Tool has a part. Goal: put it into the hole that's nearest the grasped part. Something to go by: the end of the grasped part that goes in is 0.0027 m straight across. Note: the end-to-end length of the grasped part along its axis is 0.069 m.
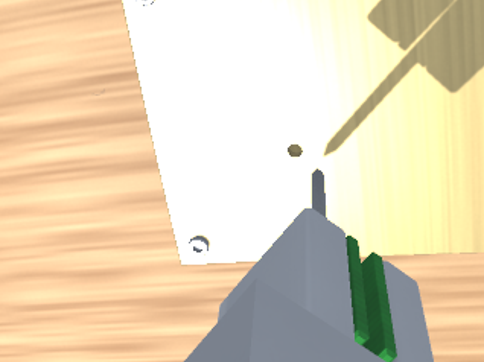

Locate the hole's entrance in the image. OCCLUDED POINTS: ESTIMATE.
[295, 150]
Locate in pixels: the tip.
[317, 168]
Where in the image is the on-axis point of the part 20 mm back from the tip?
[319, 210]
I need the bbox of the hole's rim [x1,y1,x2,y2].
[287, 143, 302, 157]
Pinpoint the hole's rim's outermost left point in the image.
[287, 149]
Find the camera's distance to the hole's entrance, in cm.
17.6 cm
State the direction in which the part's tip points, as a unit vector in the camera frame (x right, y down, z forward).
[-0.01, -0.56, 0.83]
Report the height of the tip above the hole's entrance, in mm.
3 mm
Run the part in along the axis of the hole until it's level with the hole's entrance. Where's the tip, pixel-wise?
[318, 162]
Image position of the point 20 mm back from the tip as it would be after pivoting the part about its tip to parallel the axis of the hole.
[307, 218]
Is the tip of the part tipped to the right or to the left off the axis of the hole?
left
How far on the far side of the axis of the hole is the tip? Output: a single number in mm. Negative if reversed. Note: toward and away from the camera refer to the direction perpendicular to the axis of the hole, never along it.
+1
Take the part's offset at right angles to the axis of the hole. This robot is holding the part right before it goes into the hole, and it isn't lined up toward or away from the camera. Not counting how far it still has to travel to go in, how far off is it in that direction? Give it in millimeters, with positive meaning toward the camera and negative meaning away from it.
-1 mm
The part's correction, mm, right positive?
-5 mm
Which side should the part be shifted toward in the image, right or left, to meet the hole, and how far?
Left, 5 mm
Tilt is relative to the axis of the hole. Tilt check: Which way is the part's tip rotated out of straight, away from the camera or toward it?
The tip is rotated 6° away from the camera.
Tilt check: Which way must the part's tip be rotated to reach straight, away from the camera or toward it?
The tip must be rotated 6° toward the camera.
